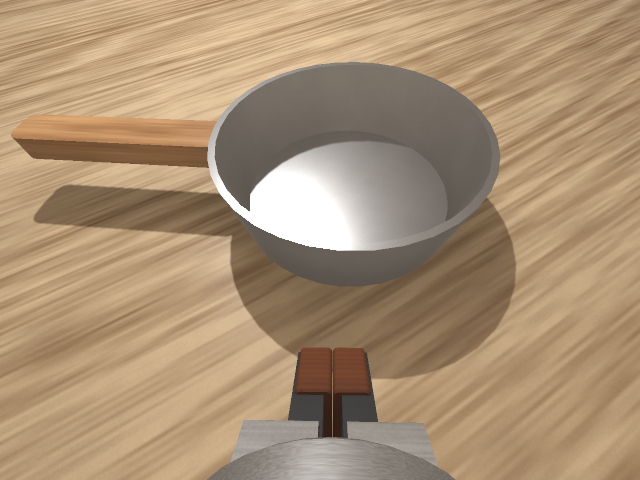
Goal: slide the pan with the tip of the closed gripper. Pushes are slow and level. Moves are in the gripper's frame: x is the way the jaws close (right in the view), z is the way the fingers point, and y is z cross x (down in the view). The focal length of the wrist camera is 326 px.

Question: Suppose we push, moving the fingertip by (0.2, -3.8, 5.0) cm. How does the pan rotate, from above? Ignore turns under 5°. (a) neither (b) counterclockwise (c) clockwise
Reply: a

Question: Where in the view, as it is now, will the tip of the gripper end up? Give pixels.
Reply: (336, 234)
